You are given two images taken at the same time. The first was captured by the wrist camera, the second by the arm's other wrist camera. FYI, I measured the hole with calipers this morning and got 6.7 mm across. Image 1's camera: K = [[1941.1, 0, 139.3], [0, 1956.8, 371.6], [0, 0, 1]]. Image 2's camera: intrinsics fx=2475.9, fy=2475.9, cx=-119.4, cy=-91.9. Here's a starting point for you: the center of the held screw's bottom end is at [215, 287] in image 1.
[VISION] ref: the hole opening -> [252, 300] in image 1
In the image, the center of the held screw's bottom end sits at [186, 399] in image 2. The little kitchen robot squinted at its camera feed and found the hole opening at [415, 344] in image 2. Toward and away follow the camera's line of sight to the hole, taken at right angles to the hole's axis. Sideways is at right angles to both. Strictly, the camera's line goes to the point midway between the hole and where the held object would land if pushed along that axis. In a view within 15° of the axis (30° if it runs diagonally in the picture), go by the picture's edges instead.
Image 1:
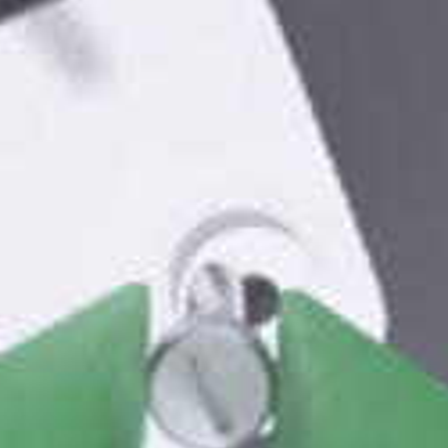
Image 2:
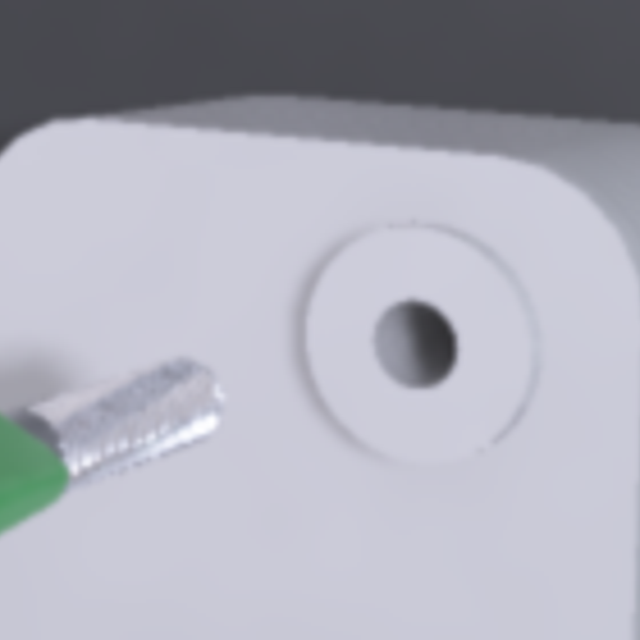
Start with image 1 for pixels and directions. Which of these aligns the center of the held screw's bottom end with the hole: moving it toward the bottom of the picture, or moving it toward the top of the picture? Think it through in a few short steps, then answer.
Leading end at [215, 287], hole at [252, 300]
Gap along the axis ≈ 23.0 mm
Pushed straight in, it lands at [217, 247]
Its miss has a component of 53.2 px toward the top of the picture
Scale that way ≈ 8.27 px/mm
Offset = 53.2 / 8.27 = 6.4 mm
Answer: Down
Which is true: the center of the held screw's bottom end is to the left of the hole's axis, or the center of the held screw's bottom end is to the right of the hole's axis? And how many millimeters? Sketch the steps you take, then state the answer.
Leading end at [215, 287], hole at [252, 300]
Gap along the axis ≈ 23.0 mm
Pushed straight in, it lands at [217, 247]
Its miss has a component of 36.3 px left
Scale that way ≈ 8.37 px/mm
Offset = 36.3 / 8.37 = 4.3 mm
Answer: Left, 4.3 mm
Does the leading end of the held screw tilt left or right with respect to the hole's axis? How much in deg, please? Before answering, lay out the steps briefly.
Leading end at [215, 287]
30 mm back along its center line: [212, 355]
If it were straight, that would be at [212, 355]
The difference has a component of 0.0 px left
At about 10.78 px/mm, that's 0.0 / 10.78 = 0.0 mm
Its back end leans asin(0.0 / 30) = 0° that way
Answer: 0°
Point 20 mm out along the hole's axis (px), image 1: [254, 340]
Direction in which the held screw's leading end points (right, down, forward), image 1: [0.05, -0.25, 0.97]
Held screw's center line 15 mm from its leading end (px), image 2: [81, 437]
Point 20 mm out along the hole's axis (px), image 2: [306, 385]
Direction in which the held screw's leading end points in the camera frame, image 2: [0.55, 0.01, 0.83]
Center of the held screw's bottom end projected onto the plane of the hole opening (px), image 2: [320, 352]
